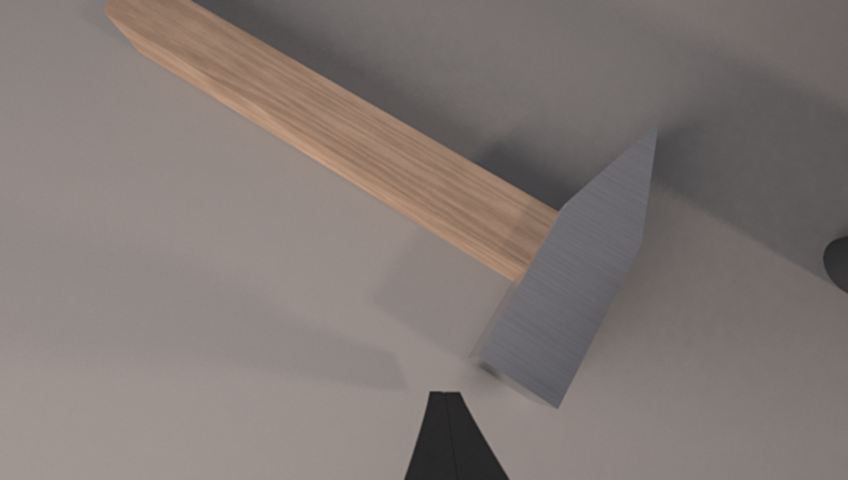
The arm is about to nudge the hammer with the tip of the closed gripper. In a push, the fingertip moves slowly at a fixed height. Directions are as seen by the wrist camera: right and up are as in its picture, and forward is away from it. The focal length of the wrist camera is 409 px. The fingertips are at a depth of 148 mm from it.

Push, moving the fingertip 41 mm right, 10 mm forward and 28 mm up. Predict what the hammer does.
It slides, and turns counterclockwise by about 15° (seen from above).
